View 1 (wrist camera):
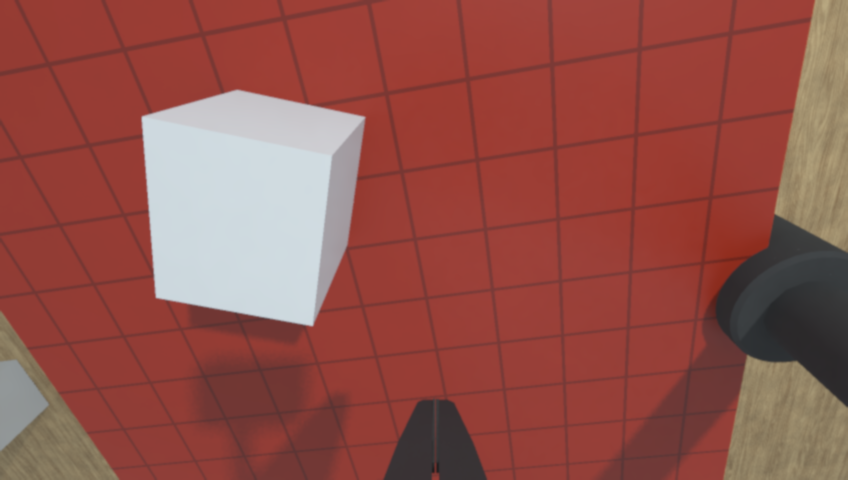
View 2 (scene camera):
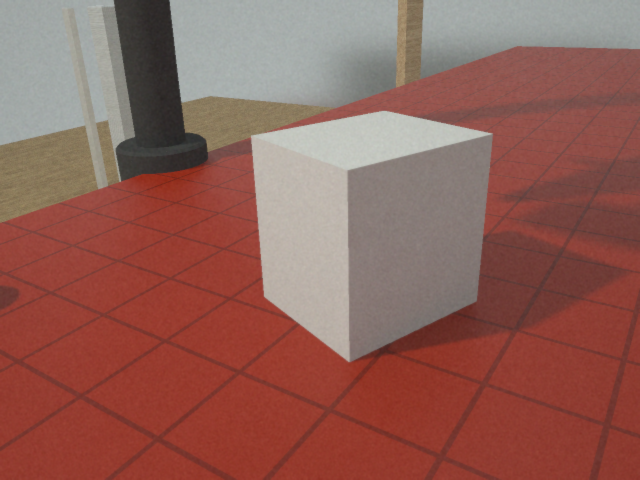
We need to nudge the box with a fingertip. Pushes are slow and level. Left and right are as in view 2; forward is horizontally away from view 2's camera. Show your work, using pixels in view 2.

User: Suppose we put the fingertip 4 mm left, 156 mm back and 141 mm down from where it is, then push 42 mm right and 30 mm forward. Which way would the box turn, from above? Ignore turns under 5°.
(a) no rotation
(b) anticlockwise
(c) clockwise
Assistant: Center of mass: [368, 222]
Path: [271, 355] to [364, 315]
Looking along the push, its line passes 30 mm right of the center of mass.
Pushing on the right turns it counterclockwise.
Answer: b
